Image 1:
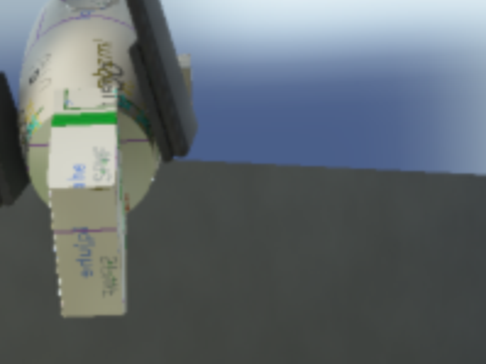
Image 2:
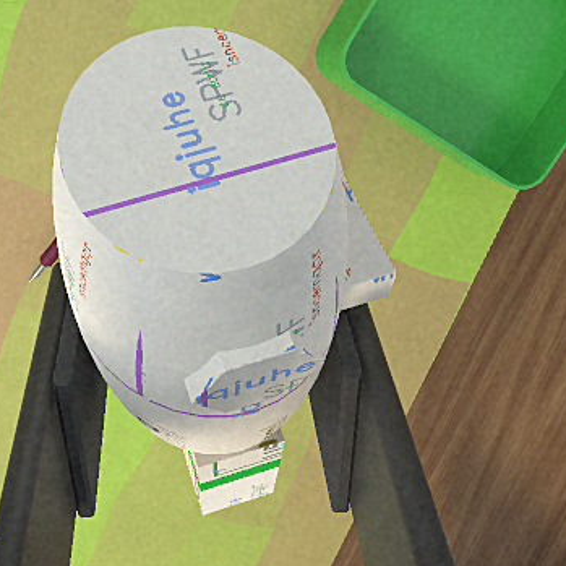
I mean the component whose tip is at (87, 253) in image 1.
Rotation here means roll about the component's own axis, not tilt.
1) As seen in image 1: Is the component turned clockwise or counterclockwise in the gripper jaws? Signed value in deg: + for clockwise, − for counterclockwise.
15.6
